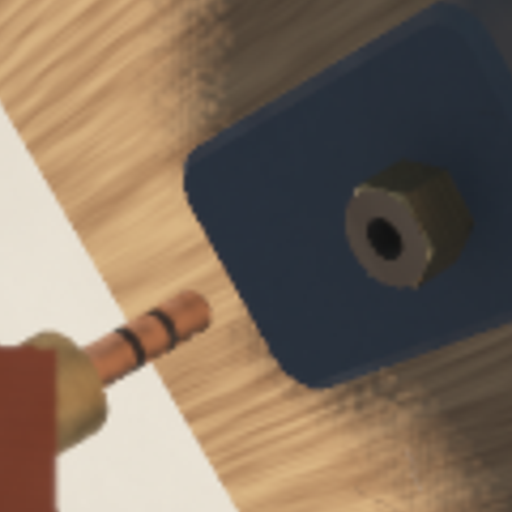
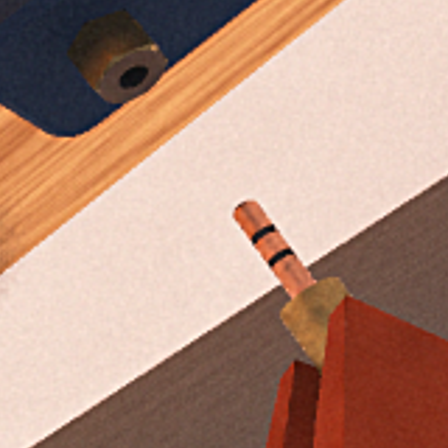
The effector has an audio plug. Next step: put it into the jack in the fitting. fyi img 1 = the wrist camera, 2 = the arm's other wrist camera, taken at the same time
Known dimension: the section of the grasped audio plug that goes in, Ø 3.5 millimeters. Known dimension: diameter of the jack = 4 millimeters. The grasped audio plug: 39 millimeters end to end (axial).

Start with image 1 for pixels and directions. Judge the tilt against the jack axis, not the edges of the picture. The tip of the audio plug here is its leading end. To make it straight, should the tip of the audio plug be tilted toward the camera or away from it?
The tip should be tilted 2.2° toward the camera.
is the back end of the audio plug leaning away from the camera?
no
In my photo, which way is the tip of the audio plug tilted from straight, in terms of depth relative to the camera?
Away from the camera
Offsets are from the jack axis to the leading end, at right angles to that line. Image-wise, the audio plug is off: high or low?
High
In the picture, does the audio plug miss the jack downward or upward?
It misses upward in the picture.
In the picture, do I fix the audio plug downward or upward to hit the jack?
Fix it downward in the picture.
